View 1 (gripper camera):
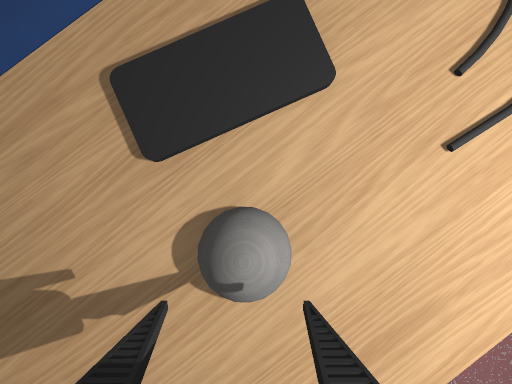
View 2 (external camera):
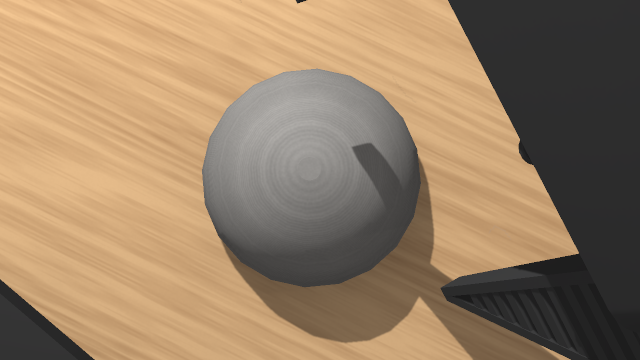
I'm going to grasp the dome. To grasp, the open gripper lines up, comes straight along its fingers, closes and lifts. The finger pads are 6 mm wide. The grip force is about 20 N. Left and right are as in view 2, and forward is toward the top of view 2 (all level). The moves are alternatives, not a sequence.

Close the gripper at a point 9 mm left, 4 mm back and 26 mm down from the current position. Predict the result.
The fingers miss it, and close on air.

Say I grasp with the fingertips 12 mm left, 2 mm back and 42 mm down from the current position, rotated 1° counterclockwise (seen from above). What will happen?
It slips out of the fingers as they lift.
